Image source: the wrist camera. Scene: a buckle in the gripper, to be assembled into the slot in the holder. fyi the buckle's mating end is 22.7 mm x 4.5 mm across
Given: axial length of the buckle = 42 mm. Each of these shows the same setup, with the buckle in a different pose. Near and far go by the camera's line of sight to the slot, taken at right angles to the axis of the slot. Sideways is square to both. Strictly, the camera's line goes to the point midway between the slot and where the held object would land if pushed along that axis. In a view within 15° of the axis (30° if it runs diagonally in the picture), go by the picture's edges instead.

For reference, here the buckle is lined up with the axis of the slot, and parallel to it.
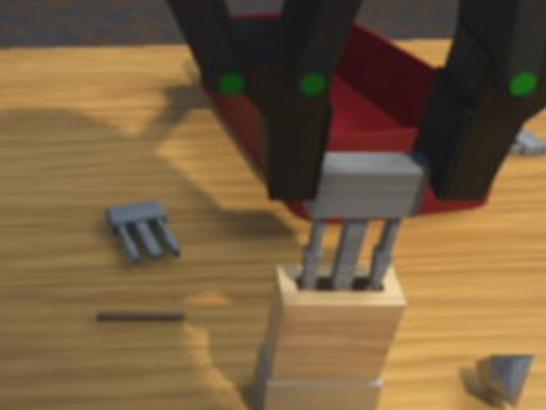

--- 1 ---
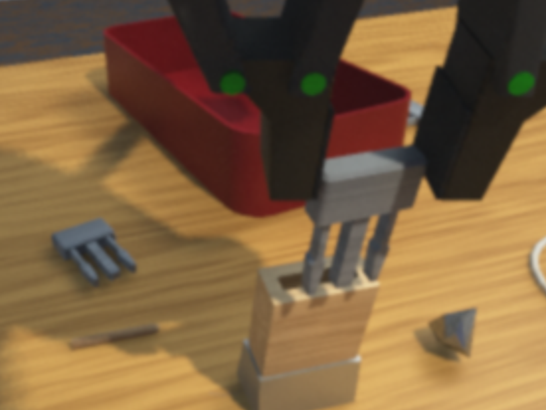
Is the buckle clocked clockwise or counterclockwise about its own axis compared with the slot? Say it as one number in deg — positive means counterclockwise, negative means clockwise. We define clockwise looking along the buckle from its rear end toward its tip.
+2
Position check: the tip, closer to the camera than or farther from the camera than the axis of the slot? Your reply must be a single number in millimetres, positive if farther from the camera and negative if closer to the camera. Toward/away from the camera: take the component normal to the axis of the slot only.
-8
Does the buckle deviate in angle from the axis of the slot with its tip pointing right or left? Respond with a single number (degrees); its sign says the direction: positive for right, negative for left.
0
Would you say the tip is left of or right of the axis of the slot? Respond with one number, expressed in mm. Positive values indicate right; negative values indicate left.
+6
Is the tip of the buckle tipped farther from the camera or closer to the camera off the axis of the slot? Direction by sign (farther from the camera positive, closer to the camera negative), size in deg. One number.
0
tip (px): (339, 282)
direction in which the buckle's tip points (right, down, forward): [0.00, 0.77, 0.64]

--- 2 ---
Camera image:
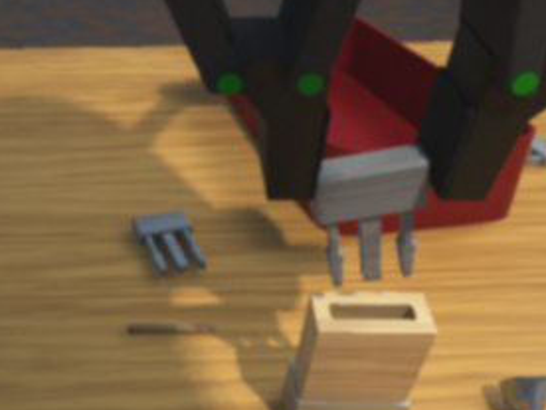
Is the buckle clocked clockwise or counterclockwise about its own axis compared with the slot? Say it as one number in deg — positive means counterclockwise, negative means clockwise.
+1
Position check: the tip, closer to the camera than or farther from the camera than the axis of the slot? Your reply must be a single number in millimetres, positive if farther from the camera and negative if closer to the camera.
+2
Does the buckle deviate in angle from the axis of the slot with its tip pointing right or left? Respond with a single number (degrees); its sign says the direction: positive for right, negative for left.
+11
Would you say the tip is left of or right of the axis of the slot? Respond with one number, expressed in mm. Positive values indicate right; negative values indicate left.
-3
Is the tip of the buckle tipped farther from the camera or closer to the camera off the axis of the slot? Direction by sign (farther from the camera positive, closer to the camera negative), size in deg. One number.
+8
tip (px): (370, 275)
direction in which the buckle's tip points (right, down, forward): [0.23, 0.72, 0.65]

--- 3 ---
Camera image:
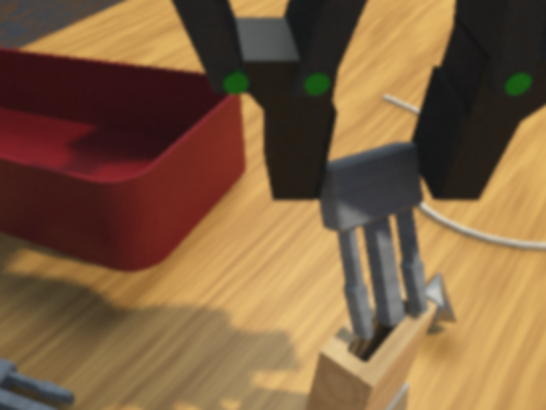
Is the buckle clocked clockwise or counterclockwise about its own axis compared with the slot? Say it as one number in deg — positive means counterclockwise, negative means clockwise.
-17
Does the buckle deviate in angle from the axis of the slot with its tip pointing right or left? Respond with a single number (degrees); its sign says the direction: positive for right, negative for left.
+25
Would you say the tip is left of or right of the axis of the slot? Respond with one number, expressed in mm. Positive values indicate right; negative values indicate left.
+2
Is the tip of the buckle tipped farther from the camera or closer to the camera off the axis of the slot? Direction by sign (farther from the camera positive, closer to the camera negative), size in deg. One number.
-23
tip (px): (391, 322)
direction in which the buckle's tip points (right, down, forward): [0.20, 0.97, 0.14]

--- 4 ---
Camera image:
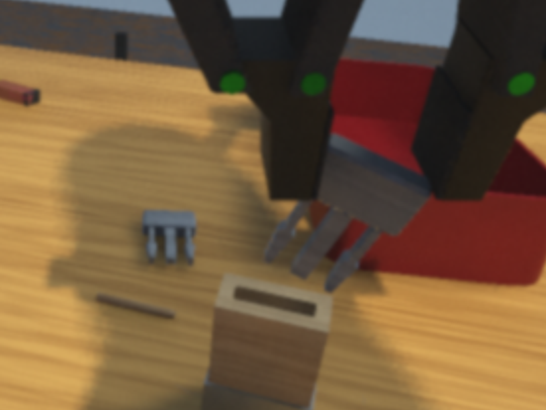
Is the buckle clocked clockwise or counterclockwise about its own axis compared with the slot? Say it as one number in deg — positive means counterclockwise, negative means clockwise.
0
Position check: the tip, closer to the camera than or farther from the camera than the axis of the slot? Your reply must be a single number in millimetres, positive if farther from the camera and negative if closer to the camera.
-1
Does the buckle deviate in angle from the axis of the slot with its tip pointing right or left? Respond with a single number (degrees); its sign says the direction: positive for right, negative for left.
-19
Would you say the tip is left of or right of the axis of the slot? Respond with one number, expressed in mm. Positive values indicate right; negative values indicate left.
+5
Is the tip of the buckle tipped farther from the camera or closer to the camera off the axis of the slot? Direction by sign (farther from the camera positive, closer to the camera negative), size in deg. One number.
+1
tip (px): (297, 271)
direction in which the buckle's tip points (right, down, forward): [-0.31, 0.69, 0.65]

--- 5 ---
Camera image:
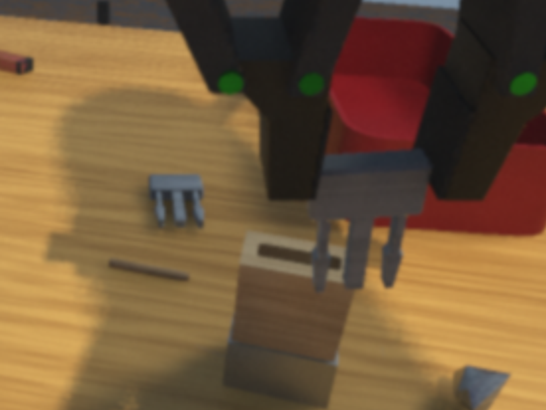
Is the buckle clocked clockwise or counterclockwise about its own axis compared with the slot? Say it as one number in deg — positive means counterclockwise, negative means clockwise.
+14
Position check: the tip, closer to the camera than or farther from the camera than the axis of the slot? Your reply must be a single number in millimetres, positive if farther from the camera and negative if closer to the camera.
-7
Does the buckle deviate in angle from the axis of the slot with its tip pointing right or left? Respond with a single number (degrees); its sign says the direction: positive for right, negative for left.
+5
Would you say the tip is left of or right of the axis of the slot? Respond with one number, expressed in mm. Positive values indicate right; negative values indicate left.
+16
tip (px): (352, 284)
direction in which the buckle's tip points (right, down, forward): [0.09, 0.78, 0.62]

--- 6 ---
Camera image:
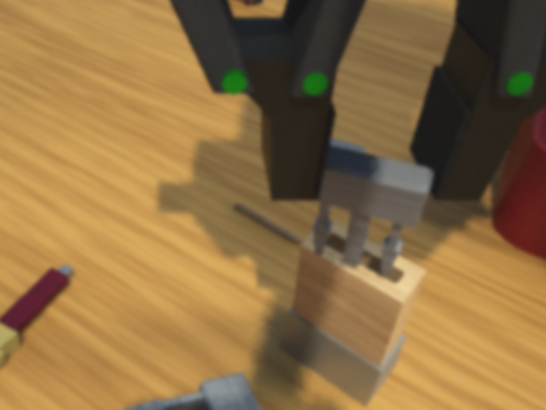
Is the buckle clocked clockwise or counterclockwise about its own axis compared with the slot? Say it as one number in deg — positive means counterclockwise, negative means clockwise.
+16
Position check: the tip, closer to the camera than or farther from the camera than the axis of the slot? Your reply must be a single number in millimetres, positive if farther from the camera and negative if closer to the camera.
-5
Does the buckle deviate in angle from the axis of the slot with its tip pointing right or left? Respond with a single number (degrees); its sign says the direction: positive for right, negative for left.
+1
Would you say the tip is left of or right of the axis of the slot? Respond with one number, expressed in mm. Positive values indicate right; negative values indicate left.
-3
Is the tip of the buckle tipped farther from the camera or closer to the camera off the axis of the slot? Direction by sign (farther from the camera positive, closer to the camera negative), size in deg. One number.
+8
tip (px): (352, 257)
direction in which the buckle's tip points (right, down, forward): [0.14, 0.60, 0.79]

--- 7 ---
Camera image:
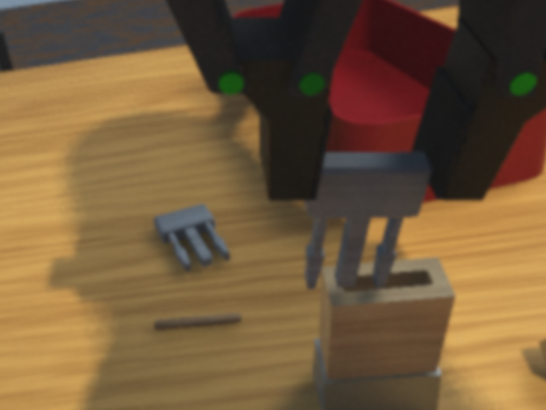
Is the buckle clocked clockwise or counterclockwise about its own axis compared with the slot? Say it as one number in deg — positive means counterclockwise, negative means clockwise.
-1
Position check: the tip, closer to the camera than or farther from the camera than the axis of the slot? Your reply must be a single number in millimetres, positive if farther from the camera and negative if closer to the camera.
-5
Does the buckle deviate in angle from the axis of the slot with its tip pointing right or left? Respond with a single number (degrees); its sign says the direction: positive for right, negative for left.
-5
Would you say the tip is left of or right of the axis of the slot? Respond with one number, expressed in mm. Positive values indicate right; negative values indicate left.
-11
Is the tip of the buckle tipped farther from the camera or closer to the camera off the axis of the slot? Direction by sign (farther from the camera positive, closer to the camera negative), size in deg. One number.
-2
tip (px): (344, 282)
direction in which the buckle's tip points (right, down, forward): [0.03, 0.77, 0.64]
